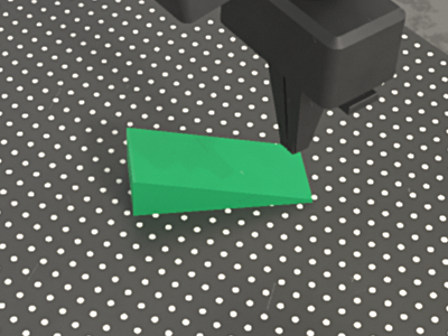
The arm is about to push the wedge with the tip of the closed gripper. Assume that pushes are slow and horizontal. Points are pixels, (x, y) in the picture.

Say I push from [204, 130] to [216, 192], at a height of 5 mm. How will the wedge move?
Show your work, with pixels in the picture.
In the picture, it goes mostly down.
The center of mass is at [194, 172]. Projected to the push's height, it's at [194, 178].
The push's line passes right of the center of mass.
Pushing down, right of the center of mass, turns it clockwise.
Answer: It slides, and turns clockwise by about 45° (seen from above).
